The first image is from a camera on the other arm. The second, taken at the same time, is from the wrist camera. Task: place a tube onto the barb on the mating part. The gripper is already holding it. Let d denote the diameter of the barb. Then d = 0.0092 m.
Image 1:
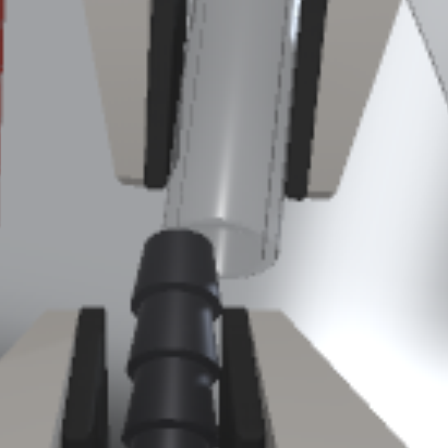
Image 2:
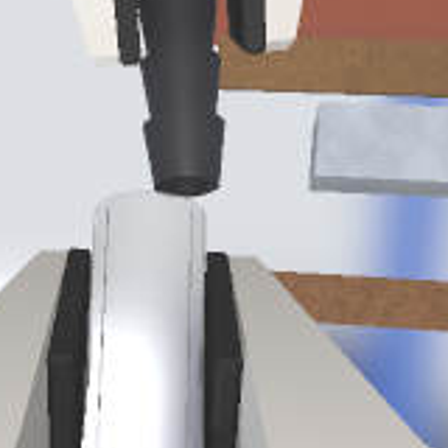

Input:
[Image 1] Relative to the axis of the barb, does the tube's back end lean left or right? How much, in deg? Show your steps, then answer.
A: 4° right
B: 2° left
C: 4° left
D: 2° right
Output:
Leading end at (219, 251)
30 mm back along its center line: (244, 24)
If it were straight, that would be at (224, 41)
The difference has a component of 18.8 px right
At about 8.64 px/mm, that's 18.8 / 8.64 = 2.2 mm
Its back end leans asin(2.2 / 30) = 4° that way, so its leading end points left
So: A

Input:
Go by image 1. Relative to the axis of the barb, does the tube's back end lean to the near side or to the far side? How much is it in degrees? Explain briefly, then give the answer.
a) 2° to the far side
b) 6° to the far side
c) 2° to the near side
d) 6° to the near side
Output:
Leading end at (219, 251)
30 mm back along its center line: (244, 24)
If it were straight, that would be at (224, 41)
The difference has a component of 19.8 px to the near side
At about 6.52 px/mm, that's 19.8 / 6.52 = 3.0 mm
Its back end leans asin(3.0 / 30) = 6° that way, so its leading end points to the far side
So: d

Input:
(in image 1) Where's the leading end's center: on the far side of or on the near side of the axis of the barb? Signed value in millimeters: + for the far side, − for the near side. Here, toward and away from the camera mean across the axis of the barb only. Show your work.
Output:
Image 1: leading end at (219, 251), barb at (178, 249)
Image 2: leading end at (149, 213), barb at (187, 187)
Let g be the gap along the axis, d the offset away from image 1's camera, and s the offset to the right in image 1
s ≈ 4.2 mm
In image 1 it looks -0.1 mm out along the axis: 0.82 g - 0.58 d + 0.01 s = -0.1
In image 2 it looks 2.7 mm out along the axis: 0.95 g + 0.32 d - 0.01 s = 2.7
Solving: g = 1.9 mm, d = 2.9 mm
So: 2.9
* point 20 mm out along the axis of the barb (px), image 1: (185, 101)
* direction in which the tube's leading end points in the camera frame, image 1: [-0.11, 0.93, -0.35]
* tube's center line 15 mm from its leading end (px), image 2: (145, 342)
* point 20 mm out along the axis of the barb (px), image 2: (196, 367)
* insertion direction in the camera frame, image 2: [-0.04, -0.98, 0.18]
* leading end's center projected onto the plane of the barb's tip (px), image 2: (149, 197)
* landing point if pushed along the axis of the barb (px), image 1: (218, 266)

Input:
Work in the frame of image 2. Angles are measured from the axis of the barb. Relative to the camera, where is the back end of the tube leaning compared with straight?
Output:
Toward the camera

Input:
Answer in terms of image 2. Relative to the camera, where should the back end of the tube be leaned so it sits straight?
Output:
Away from the camera
